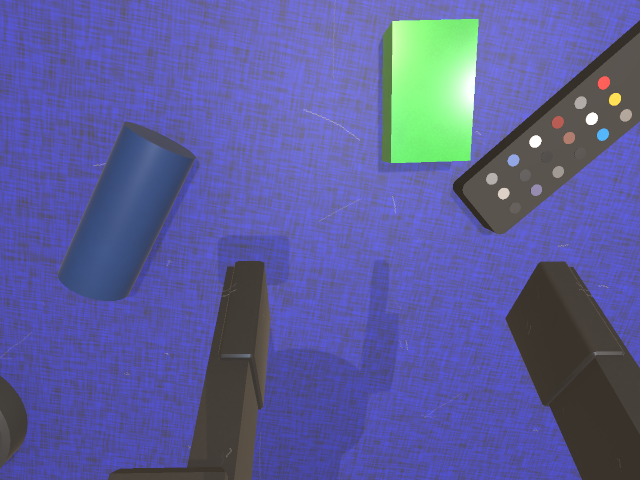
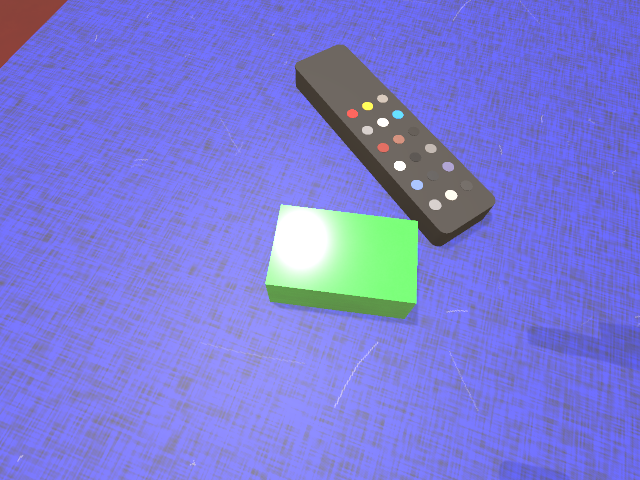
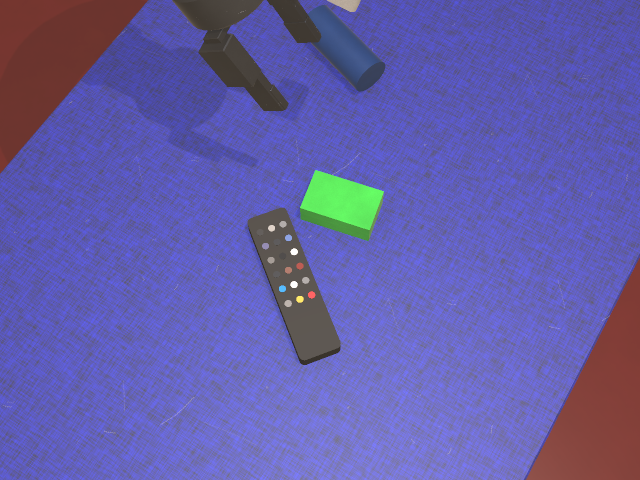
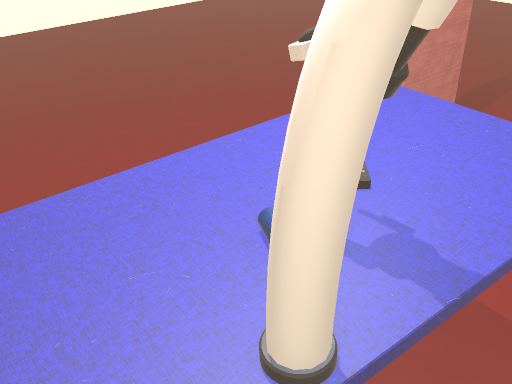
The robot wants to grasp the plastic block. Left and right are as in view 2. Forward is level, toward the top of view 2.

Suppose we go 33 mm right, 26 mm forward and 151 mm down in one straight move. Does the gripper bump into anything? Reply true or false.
true
